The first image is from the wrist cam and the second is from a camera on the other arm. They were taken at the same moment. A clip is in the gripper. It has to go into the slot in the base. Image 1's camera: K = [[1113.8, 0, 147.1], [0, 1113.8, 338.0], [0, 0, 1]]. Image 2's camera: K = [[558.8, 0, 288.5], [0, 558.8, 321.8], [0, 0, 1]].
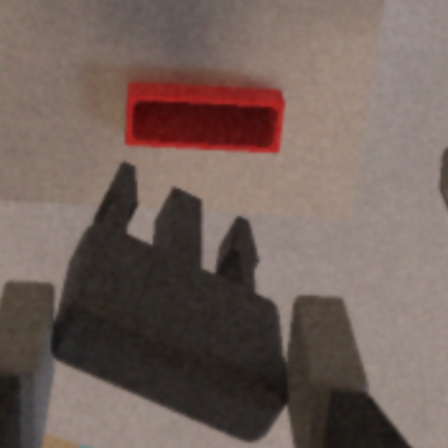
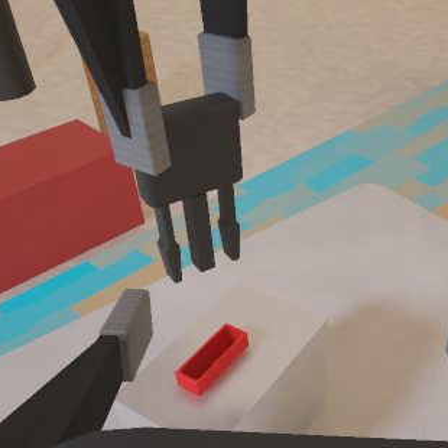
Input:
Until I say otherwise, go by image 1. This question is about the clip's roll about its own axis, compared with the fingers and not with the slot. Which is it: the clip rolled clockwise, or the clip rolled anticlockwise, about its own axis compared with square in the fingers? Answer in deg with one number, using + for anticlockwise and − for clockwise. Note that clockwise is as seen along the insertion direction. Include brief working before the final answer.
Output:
Across its leading end, its midline runs from [113, 178] to [241, 238]
Square in the fingers, that would run from [106, 204] to [249, 213]
So it's rolled about 23° clockwise
So: -23
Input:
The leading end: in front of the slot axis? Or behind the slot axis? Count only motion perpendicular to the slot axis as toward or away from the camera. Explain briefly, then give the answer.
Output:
Image 1: leading end at [178, 208], slot at [204, 123]
Image 2: leading end at [203, 265], slot at [212, 351]
Let g be the gap along the axis, d the offset away from image 1's camera, and s the offset to the right in image 1
s ≈ -5.1 mm
In image 1 it looks 12.5 mm out along the axis: 0.33 g + 0.94 d + 0.04 s = 12.5
In image 2 it looks 26.7 mm out along the axis: 0.69 g + 0.45 d - 0.57 s = 26.7
Solving: g = 33.3 mm, d = 1.8 mm
So: behind
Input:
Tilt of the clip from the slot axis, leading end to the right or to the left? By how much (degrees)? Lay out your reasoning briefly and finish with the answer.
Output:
Leading end at [178, 208]
30 mm back along its center line: [173, 299]
If it were straight, that would be at [180, 299]
The difference has a component of 6.7 px to the left
At about 7.56 px/mm, that's 6.7 / 7.56 = 0.9 mm
Its rear end leans asin(0.9 / 30) = 2° that way, so its leading end points to the right
So: right, 2°
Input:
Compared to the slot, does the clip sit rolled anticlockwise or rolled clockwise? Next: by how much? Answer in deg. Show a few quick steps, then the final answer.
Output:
Across its leading end, its midline runs from [113, 178] to [241, 238]
Matched to the slot, that would run from [106, 204] to [249, 213]
So it's rolled about 23° clockwise
So: clockwise, 23°
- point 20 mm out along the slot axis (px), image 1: [207, 164]
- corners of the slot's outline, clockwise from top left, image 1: [133, 99], [278, 107], [273, 147], [131, 140]
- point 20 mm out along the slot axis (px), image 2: [204, 308]
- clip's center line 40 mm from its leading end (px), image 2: [186, 142]
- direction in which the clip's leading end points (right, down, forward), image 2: [0.01, 0.74, 0.68]
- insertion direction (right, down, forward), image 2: [0.02, 0.72, 0.69]
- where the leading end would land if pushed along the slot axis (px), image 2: [215, 340]
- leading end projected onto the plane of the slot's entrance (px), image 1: [176, 135]
